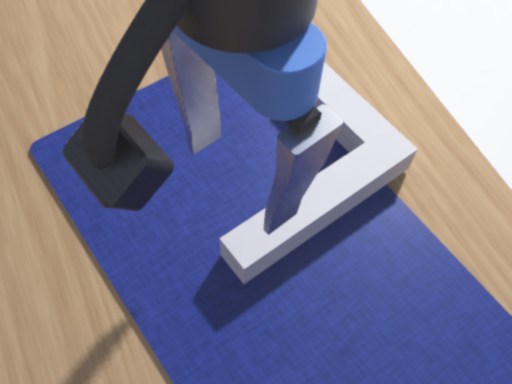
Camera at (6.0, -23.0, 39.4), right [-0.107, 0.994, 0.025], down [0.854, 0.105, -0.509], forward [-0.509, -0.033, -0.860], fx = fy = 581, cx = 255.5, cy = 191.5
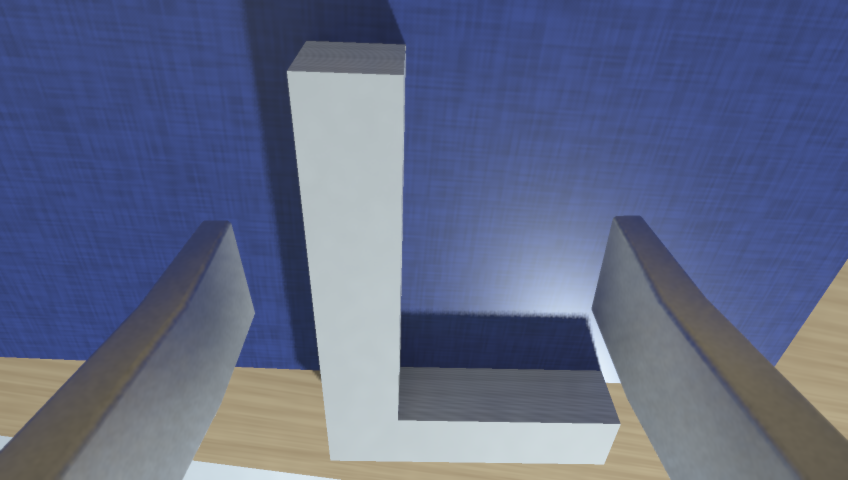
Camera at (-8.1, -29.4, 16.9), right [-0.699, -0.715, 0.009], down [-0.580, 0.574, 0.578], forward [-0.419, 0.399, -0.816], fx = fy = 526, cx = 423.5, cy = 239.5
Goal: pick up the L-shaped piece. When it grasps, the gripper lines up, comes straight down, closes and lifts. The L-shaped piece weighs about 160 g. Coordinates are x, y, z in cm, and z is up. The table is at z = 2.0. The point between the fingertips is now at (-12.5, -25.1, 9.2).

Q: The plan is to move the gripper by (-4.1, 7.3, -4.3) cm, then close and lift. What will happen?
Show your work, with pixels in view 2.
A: Open fingertips: (255, 375) and (451, 373)
Their height above the table: 2.9 cm
Way in: clear.
Between the pads: nothing. They close 0.3 cm short of it.
Answer: The fingers miss it, and close on air.

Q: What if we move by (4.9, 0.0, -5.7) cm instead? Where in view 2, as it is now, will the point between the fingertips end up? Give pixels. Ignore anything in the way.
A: (274, 2)

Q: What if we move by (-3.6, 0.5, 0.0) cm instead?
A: (520, 373)
